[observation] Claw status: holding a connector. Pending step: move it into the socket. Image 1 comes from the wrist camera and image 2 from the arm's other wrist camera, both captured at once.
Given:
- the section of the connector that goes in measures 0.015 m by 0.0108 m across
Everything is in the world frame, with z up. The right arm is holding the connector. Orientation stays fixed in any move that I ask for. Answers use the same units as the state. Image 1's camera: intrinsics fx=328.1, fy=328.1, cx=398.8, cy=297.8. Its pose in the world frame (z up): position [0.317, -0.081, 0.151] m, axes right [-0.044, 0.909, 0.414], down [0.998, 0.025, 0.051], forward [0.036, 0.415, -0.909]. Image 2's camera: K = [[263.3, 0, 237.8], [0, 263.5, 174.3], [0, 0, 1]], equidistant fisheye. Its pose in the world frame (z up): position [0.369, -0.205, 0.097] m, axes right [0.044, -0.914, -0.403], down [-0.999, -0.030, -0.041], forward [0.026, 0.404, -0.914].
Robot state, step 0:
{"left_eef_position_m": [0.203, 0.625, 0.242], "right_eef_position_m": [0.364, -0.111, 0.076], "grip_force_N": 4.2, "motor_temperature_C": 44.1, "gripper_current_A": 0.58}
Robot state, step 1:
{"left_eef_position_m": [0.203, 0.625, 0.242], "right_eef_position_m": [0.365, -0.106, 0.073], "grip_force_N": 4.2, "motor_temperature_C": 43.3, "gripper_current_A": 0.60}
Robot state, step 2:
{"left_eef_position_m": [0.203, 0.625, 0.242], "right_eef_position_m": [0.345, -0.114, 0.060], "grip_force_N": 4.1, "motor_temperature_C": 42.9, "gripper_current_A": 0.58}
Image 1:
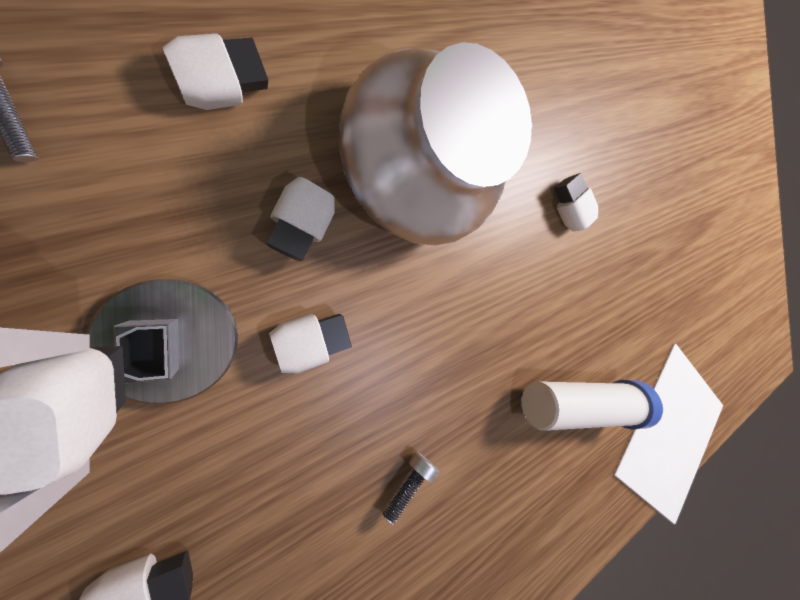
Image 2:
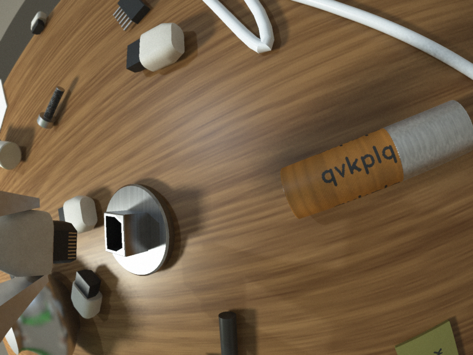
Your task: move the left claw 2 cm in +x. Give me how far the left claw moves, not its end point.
[0.020, 0.000, 0.000]

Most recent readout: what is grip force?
4.1 N

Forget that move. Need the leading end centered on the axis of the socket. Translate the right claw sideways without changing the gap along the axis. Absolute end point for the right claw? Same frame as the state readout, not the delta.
[0.345, -0.111, 0.060]
